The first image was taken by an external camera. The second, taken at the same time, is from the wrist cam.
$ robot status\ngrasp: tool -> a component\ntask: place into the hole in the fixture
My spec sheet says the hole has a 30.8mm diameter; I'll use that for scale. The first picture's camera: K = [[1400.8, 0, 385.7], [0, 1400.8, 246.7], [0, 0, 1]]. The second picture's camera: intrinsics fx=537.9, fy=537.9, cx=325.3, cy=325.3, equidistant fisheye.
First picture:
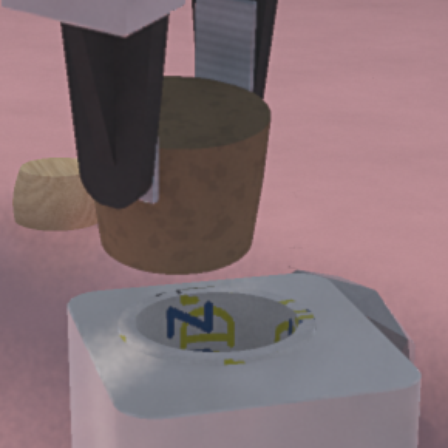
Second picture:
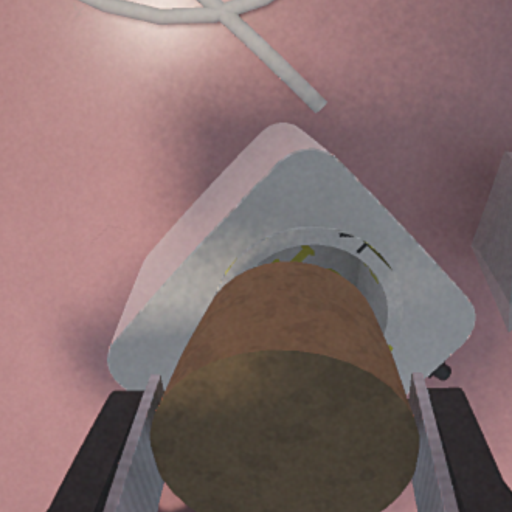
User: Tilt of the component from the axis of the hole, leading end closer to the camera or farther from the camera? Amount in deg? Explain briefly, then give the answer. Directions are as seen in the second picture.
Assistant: Leading end at (290, 341)
20 mm back along its center line: (285, 431)
If it were straight, that would be at (307, 417)
The difference has a component of 8.7 px farther from the camera
At about 6.35 px/mm, that's 8.7 / 6.35 = 1.4 mm
Its rear end leans asin(1.4 / 20) = 4° that way, so its leading end points closer to the camera
Answer: closer, 4°
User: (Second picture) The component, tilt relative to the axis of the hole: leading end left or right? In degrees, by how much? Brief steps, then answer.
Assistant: Leading end at (290, 341)
20 mm back along its center line: (285, 431)
If it were straight, that would be at (307, 417)
The difference has a component of 25.7 px left
At about 8.01 px/mm, that's 25.7 / 8.01 = 3.2 mm
Its rear end leans asin(3.2 / 20) = 9° that way, so its leading end points right
Answer: right, 9°
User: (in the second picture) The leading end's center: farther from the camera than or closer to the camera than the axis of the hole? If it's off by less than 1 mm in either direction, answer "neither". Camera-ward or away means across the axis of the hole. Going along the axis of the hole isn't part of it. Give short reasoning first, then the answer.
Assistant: The second picture: leading end at (290, 341), hole at (309, 322)
The first picture: leading end at (176, 237), hole at (217, 320)
Let g be the gap along the axis, d the offset away from the second picture's camera, and s the offset to the right in the second picture
s ≈ -4.1 mm
In the second picture it looks 1.9 mm out along the axis: 0.46 g + 0.89 d + 0.04 s = 1.9
In the first picture it looks 15.1 mm out along the axis: 0.93 g - 0.1 d + 0.35 s = 15.1
Solving: g = 17.1 mm, d = -6.5 mm
Answer: closer
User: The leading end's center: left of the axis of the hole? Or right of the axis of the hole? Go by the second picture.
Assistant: left
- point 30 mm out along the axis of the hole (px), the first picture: (218, 166)
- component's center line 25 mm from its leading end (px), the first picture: (178, 111)
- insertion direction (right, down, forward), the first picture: [-0.04, 0.95, 0.32]
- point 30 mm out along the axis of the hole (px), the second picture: (339, 415)
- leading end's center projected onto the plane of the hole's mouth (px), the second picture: (279, 297)
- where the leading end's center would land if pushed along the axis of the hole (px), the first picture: (177, 324)
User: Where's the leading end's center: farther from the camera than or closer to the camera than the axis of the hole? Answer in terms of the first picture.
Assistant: closer
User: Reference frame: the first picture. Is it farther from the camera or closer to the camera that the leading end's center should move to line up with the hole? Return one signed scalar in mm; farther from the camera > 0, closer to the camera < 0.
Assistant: +2.0
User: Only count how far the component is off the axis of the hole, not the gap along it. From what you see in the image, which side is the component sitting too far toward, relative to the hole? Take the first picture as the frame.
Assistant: The left
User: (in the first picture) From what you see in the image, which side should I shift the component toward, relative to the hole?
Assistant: The right
